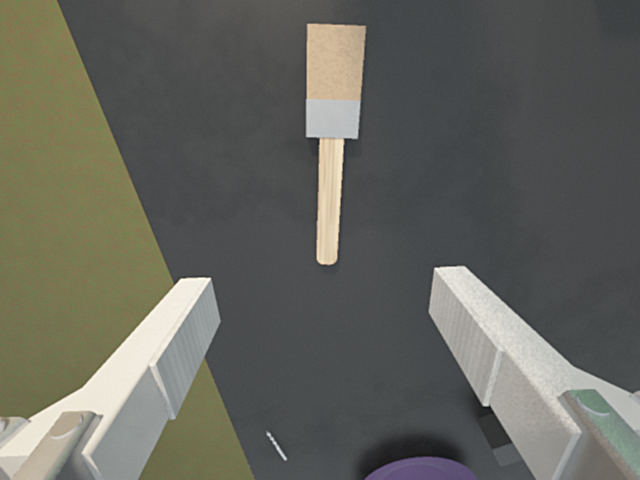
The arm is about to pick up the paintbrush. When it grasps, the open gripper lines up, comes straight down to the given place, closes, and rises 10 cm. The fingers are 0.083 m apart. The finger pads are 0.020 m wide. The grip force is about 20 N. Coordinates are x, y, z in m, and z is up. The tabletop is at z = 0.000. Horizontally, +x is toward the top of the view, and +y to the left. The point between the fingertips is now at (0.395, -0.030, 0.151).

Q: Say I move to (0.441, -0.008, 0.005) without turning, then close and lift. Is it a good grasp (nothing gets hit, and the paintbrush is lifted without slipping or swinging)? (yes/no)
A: no
